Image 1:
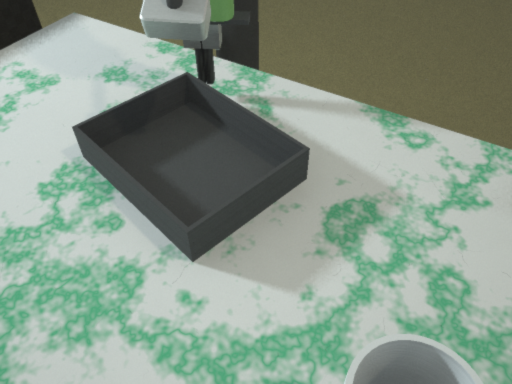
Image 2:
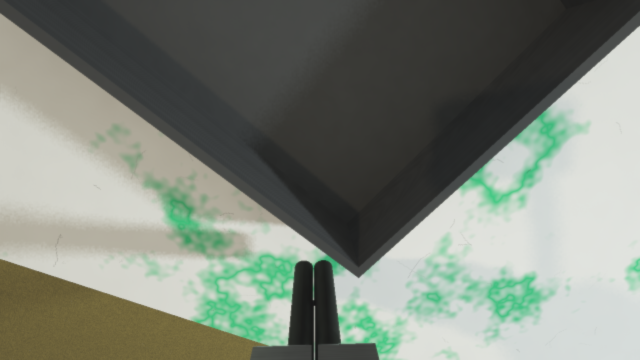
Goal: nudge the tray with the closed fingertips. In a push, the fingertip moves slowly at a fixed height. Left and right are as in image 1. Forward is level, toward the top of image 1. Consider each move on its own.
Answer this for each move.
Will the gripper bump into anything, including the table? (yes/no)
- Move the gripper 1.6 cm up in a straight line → no
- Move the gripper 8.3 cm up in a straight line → no
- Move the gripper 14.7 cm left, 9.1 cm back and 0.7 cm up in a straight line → yes
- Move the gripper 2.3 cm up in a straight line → no
